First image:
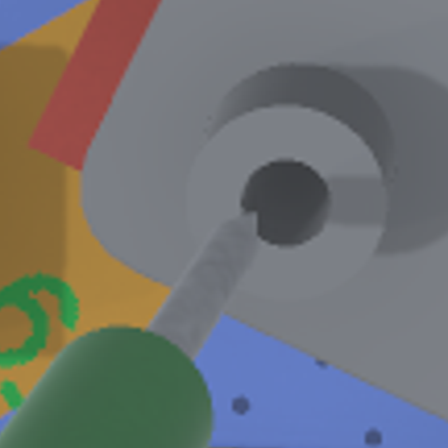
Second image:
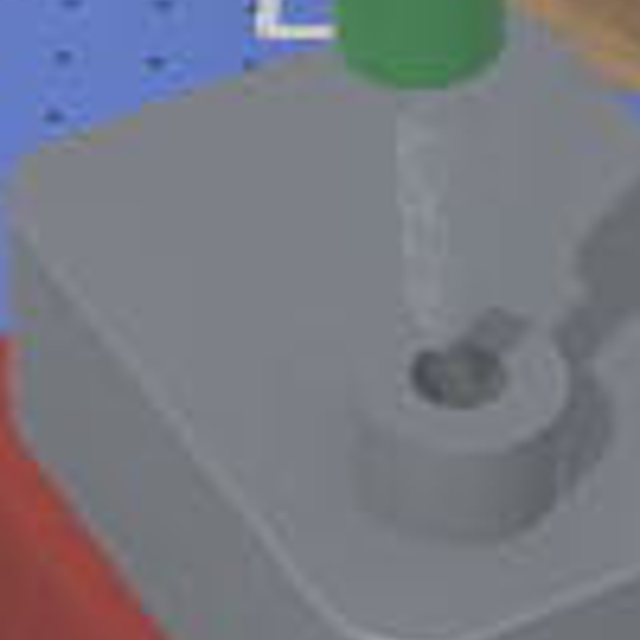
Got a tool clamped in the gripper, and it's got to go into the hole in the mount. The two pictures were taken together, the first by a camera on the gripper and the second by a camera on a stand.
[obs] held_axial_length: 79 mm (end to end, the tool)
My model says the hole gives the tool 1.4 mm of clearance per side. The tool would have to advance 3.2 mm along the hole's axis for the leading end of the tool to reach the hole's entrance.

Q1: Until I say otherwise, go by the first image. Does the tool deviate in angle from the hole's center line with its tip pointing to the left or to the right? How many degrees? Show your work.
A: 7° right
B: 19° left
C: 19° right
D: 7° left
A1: Tip at (253, 215)
30 mm back along its center line: (120, 421)
If it were straight, that would be at (188, 423)
The difference has a component of 65.7 px to the left
At about 17.29 px/mm, that's 65.7 / 17.29 = 3.8 mm
Its tail end leans asin(3.8 / 30) = 7° that way, so its tip points to the right
Answer: A
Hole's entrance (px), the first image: (286, 203)
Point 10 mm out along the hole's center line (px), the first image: (269, 263)
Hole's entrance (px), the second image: (459, 375)
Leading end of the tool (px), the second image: (439, 352)
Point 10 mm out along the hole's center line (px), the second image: (464, 258)
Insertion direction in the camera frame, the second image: [0.04, 0.80, 0.60]
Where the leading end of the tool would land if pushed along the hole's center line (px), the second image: (437, 389)
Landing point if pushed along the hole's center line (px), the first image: (258, 197)
